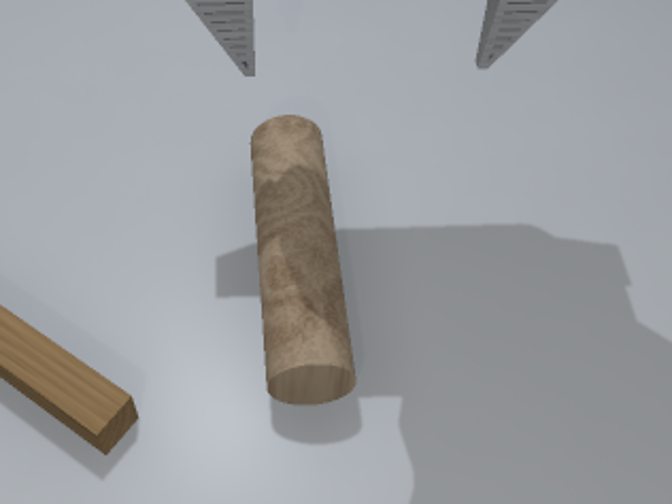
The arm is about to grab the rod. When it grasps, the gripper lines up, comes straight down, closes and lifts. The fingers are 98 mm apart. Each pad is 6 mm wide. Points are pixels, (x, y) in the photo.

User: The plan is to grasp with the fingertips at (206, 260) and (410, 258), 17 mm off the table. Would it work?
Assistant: Yes
